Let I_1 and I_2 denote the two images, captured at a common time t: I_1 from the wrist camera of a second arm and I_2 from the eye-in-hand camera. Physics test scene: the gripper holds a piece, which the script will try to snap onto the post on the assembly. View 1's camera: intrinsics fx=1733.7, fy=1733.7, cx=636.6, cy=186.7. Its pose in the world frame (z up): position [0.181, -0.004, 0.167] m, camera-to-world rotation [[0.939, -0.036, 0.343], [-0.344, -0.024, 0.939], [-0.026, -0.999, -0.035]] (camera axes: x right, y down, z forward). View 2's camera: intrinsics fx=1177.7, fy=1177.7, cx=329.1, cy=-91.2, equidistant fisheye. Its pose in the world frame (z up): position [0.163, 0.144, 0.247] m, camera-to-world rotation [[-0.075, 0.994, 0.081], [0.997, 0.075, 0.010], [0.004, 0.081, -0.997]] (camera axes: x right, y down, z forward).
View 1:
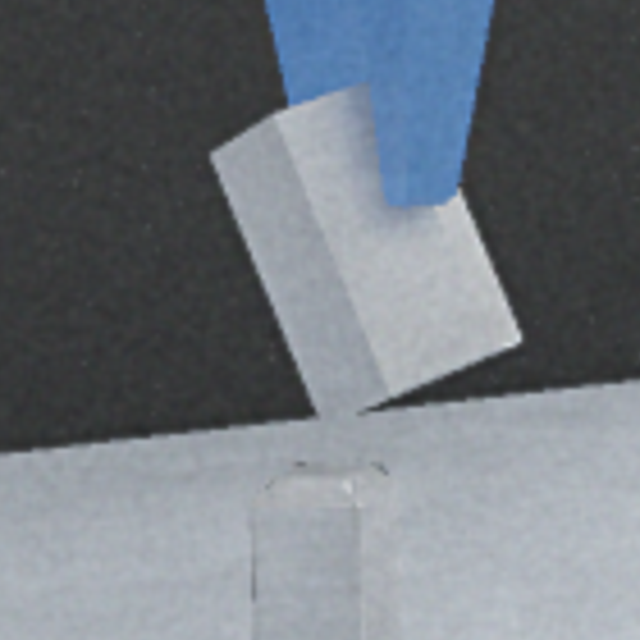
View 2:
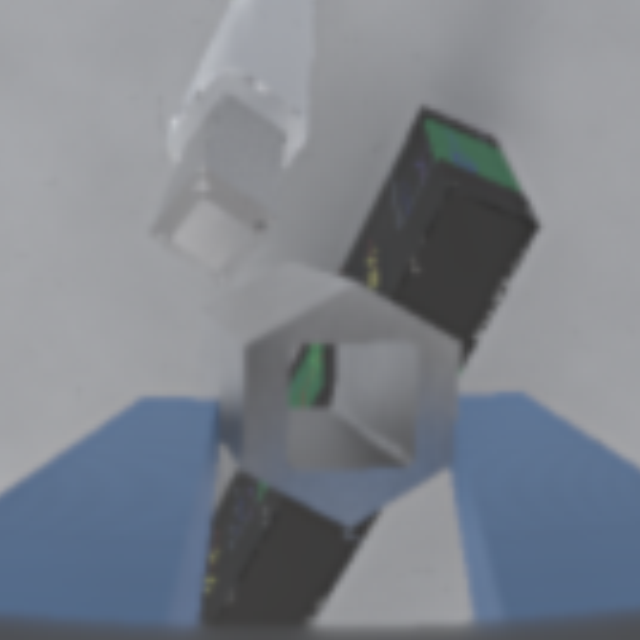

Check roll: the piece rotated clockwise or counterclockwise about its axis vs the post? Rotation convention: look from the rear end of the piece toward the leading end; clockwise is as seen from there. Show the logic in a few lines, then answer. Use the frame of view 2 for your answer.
Across its leading end, its midline runs from [283, 449] to [287, 267]
Matched to the post, that would run from [234, 436] to [336, 281]
So it's rolled about 32° counterclockwise
Answer: counterclockwise

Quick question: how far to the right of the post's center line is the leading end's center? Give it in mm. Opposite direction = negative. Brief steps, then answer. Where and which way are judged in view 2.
Leading end at [285, 359], post at [210, 234]
Gap along the axis ≈ 5.2 mm
Pushed straight on, it lands at [287, 336]
Its miss has a component of 92.0 px right
Scale that way ≈ 10.24 px/mm
Offset = 92.0 / 10.24 = 9.0 mm
Answer: 9.0

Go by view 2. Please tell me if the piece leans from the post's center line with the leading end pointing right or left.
left

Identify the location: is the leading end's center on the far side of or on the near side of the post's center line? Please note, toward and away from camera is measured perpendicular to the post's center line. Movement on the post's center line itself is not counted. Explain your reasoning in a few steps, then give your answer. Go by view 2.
View 2: leading end at [285, 359], post at [210, 234]
View 1: leading end at [425, 383], post at [324, 470]
Let g be the gap along the axis, d the offset away from view 2's camera, and s the offset to the right in view 2
s ≈ 9.0 mm
In view 2 it looks 9.9 mm out along the axis: 0.36 g + 0.93 d - 0.1 s = 9.9
In view 1 it looks 6.9 mm out along the axis: 0.98 g + 0.02 d + 0.19 s = 6.9
Solving: g = 5.1 mm, d = 9.6 mm
Answer: far side

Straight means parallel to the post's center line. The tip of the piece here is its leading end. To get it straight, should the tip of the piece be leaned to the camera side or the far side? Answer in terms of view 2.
Lean it 20° to the camera side.

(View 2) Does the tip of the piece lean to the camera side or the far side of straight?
It leans to the far side, by 20°.
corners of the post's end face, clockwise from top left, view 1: [260, 479], [298, 460], [386, 461], [353, 480]
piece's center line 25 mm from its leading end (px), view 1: [315, 120]
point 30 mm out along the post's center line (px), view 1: [312, 98]
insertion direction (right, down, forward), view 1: [0.03, 1.00, 0.03]
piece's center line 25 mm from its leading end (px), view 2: [352, 406]
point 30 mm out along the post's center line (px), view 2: [172, 374]
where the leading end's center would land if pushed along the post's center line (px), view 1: [427, 442]
